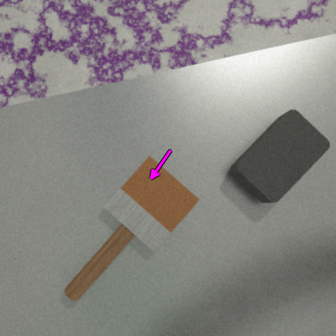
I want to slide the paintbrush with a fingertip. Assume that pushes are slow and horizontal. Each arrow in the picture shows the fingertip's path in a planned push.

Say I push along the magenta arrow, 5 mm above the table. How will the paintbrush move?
It slides along with almost no turn.
